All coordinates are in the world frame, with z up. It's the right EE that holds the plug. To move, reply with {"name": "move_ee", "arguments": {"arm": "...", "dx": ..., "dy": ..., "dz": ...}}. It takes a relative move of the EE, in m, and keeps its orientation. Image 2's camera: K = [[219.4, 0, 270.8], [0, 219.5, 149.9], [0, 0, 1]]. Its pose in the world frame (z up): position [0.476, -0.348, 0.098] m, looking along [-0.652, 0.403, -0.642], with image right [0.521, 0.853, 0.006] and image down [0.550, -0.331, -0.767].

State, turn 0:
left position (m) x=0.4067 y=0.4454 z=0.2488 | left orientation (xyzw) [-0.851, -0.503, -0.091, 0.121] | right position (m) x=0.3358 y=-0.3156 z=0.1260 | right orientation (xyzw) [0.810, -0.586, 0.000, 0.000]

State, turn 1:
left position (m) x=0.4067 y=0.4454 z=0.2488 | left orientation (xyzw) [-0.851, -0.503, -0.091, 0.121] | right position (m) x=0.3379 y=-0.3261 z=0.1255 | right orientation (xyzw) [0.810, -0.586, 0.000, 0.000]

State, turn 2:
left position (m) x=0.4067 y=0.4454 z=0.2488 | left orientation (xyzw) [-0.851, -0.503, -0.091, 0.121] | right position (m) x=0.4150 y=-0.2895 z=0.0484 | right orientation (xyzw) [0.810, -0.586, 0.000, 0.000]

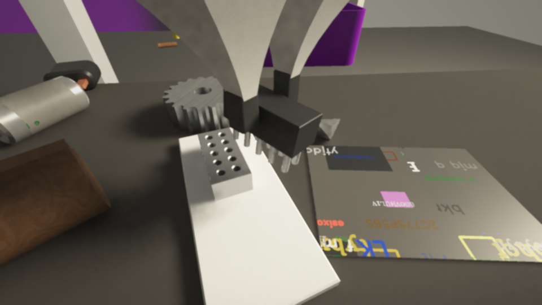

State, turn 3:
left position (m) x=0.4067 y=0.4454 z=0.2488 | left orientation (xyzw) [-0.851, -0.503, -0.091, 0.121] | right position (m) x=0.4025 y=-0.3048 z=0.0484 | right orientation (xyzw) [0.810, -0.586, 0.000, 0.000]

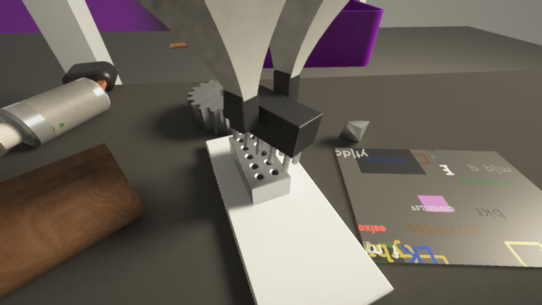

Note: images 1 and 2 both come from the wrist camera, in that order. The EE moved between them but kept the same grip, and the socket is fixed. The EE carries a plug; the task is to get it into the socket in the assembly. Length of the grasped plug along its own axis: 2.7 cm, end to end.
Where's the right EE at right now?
x=0.4025 y=-0.3048 z=0.0484
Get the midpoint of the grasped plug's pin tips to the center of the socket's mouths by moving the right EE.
{"name": "move_ee", "arguments": {"arm": "right", "dx": -0.0091, "dy": 0.0004, "dz": -0.0103}}
